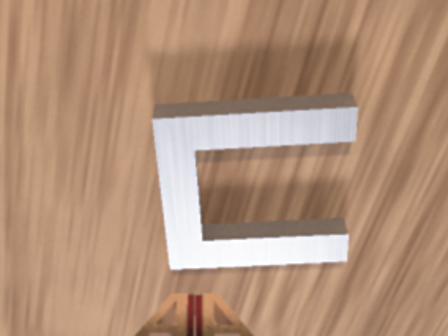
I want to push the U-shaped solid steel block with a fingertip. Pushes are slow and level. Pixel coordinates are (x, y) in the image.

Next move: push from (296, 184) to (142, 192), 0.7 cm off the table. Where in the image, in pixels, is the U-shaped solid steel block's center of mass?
(237, 187)

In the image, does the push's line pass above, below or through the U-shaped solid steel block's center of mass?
Through it

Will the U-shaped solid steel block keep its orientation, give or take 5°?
Yes
